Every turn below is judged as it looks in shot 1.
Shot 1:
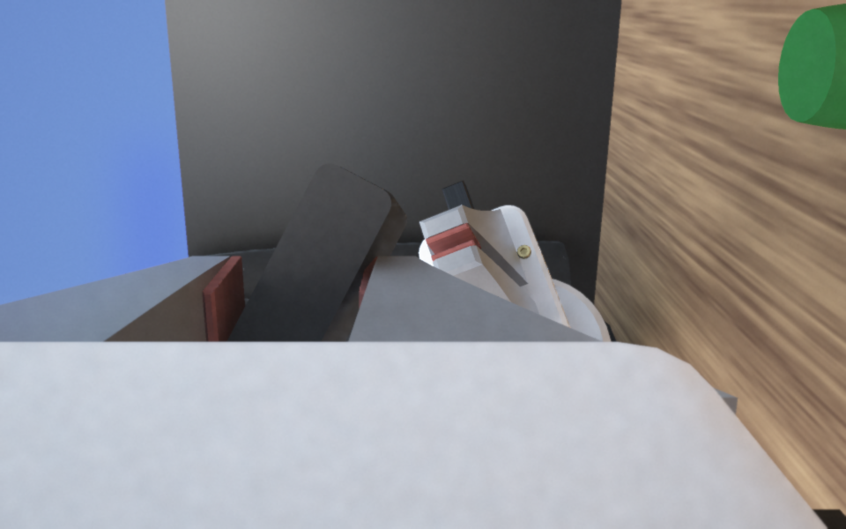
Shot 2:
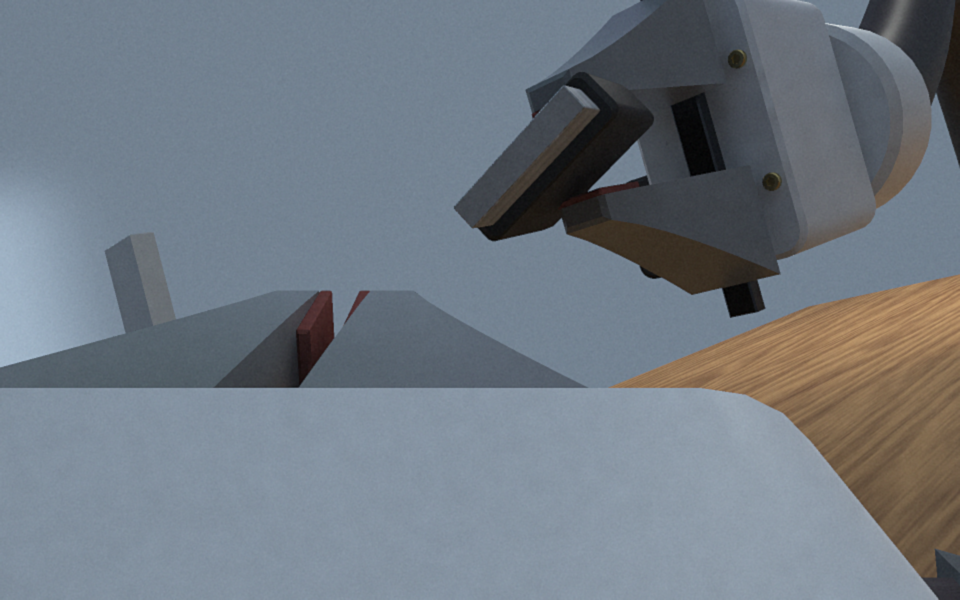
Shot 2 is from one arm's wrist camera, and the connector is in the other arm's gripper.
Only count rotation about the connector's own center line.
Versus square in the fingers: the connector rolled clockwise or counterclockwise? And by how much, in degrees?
Clockwise, 28°
